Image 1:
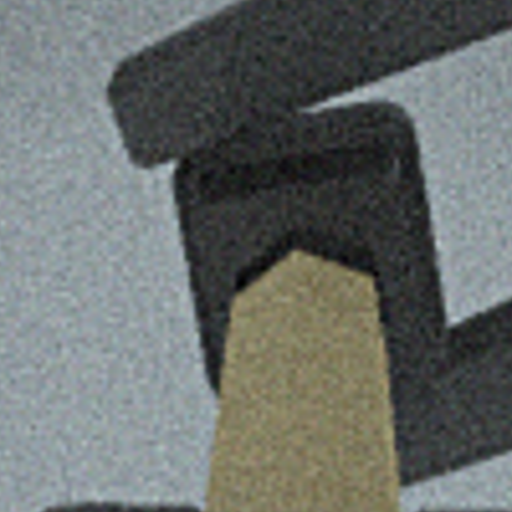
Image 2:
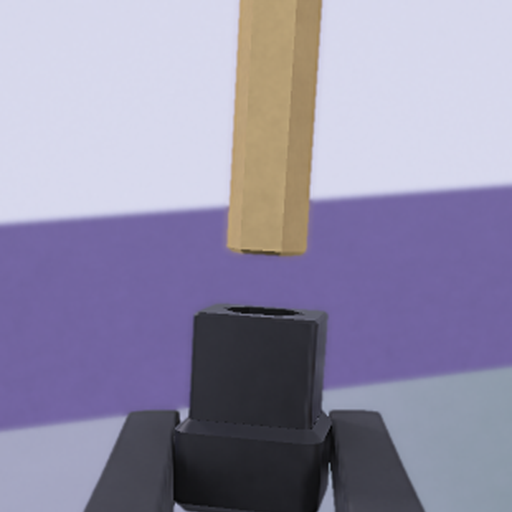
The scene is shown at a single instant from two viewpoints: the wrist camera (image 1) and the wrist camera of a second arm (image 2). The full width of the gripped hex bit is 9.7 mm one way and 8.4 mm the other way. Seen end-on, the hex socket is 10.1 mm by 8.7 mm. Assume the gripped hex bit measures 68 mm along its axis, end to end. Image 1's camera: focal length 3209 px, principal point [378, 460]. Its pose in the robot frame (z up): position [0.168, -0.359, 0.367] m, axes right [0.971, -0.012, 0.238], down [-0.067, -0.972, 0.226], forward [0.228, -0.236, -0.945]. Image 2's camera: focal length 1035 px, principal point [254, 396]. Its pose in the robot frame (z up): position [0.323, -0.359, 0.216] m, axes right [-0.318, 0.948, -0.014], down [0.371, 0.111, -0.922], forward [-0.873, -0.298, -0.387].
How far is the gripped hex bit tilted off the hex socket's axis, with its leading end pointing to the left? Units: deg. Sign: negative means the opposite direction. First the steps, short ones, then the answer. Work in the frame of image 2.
Leading end at [266, 254]
20 mm back along its center line: [276, 80]
If it were straight, that would be at [276, 80]
The difference has a component of 0.1 px to the left
At about 8.62 px/mm, that's 0.1 / 8.62 = 0.0 mm
Its rear end leans asin(0.0 / 20) = 0° that way
Final answer: 0

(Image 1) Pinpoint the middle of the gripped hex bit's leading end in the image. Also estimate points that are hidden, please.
[309, 327]

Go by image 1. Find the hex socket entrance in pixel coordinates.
[311, 303]

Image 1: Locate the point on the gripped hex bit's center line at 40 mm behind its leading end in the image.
[307, 492]

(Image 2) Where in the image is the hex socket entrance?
[263, 311]

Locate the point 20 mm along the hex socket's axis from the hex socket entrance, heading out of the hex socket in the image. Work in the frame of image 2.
[273, 141]

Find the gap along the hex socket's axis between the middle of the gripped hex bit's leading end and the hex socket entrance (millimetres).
6.8 mm

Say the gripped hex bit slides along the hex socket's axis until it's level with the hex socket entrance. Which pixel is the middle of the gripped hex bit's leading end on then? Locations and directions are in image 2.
[262, 311]

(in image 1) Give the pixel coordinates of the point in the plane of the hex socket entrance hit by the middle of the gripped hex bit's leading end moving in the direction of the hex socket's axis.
[309, 305]
